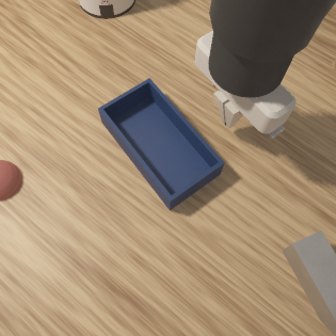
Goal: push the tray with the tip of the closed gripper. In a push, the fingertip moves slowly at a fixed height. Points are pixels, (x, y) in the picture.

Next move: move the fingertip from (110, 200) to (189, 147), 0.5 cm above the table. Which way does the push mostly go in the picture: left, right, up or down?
right

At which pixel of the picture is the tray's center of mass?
(159, 143)

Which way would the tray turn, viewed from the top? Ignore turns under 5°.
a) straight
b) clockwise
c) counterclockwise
c
